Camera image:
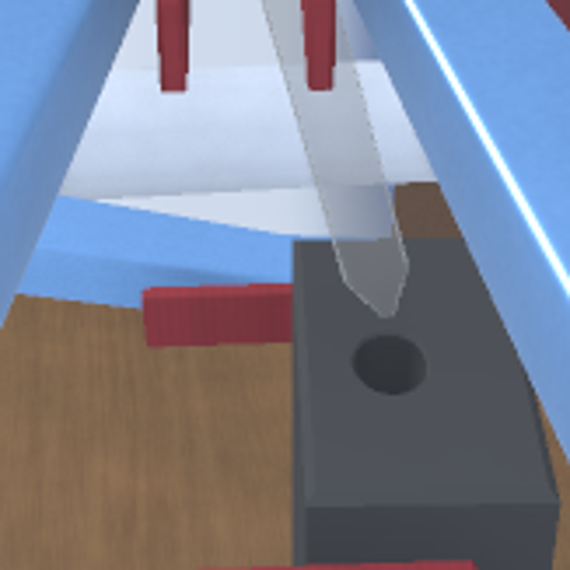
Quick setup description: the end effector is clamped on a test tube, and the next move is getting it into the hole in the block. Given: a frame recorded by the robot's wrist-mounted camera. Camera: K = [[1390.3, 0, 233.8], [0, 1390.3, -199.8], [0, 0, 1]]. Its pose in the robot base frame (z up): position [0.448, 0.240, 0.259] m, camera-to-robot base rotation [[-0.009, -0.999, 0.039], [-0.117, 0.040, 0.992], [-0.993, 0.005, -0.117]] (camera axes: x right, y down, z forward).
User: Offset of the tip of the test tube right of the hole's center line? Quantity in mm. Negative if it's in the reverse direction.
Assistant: -1
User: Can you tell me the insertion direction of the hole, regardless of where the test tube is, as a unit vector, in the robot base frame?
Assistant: [-0.87, 0.49, -0.07]
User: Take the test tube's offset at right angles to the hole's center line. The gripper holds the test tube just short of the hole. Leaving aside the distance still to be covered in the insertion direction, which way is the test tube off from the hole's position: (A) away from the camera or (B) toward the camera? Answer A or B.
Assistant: A
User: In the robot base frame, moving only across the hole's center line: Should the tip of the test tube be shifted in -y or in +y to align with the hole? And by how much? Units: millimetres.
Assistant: -y, 4 mm
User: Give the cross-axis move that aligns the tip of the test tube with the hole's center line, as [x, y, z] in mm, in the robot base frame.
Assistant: [-2.3, -4.1, 0.4]
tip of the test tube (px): [387, 311]
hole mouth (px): [390, 362]
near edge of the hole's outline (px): [389, 392]
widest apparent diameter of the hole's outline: 73 px
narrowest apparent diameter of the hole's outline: 58 px
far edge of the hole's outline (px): [391, 333]
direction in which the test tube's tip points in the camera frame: [0.25, 0.87, 0.44]
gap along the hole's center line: 4 mm
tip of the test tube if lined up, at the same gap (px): [391, 342]
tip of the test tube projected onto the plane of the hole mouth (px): [386, 331]
